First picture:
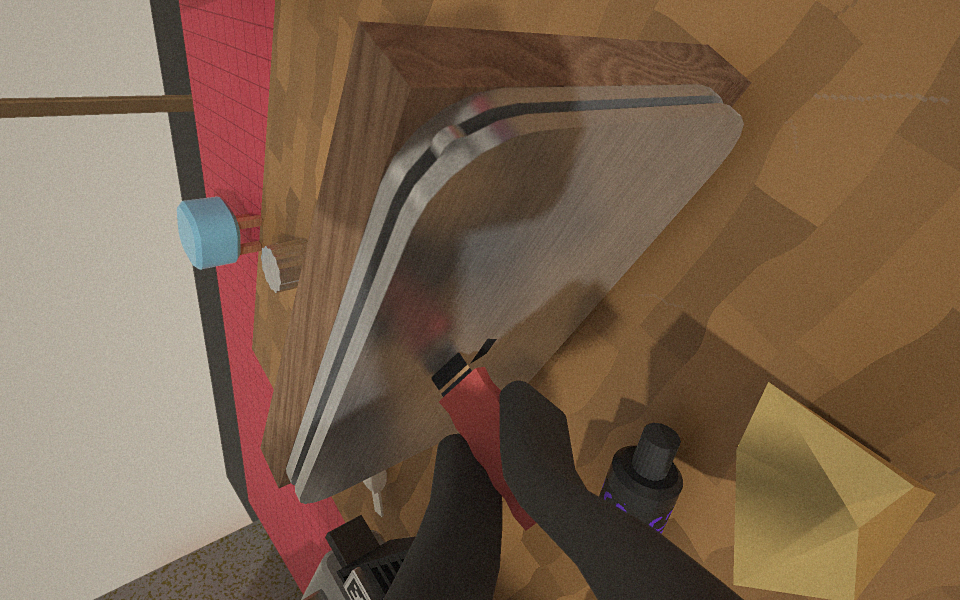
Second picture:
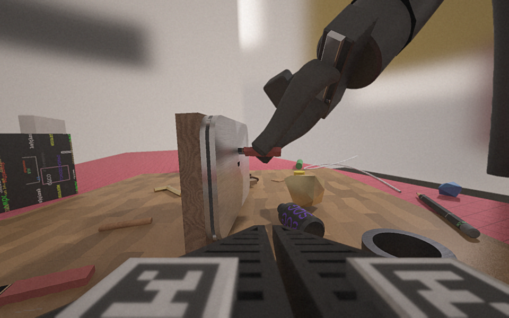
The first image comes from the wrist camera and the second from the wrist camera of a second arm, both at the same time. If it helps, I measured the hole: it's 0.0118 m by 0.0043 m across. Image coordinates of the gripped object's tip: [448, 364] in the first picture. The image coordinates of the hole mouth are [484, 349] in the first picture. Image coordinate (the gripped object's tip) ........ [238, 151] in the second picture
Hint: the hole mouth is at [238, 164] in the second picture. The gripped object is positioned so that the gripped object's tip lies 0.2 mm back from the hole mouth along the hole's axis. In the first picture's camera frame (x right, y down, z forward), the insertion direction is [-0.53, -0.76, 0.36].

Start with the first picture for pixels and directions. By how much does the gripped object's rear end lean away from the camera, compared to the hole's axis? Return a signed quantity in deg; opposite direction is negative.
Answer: +1
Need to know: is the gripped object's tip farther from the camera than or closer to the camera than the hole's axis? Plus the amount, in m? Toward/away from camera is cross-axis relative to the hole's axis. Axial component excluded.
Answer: Closer, 0.007 m
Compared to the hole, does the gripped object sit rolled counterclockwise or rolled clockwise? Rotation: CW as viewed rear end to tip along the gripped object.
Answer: Clockwise
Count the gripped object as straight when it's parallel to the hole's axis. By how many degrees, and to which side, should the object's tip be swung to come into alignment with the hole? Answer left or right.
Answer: 2 degrees, right
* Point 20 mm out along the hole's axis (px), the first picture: [531, 418]
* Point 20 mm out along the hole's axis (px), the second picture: [260, 163]
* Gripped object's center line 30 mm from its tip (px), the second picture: [271, 152]
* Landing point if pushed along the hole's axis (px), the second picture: [238, 151]
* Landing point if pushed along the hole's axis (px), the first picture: [447, 363]
